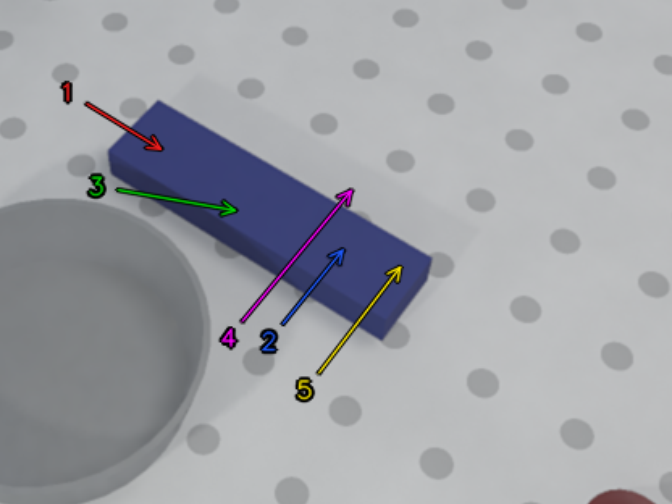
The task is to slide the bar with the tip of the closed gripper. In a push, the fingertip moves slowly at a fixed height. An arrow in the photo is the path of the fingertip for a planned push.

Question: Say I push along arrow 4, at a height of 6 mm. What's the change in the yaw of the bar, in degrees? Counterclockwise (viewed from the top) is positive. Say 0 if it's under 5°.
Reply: 43
